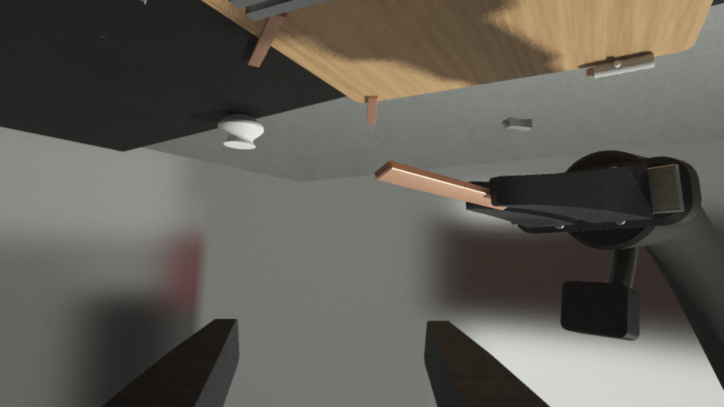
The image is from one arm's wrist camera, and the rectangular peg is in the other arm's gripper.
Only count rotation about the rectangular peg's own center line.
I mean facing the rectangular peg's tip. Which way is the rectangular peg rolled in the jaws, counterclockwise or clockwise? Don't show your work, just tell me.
Counterclockwise
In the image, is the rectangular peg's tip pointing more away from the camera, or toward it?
Toward
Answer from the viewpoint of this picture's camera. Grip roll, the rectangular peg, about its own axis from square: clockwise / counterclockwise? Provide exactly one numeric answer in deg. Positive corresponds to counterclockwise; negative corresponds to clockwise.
21
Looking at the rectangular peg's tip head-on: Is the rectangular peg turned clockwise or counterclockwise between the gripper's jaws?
Counterclockwise
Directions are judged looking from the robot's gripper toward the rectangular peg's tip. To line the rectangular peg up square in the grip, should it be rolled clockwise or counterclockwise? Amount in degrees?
21 degrees counterclockwise
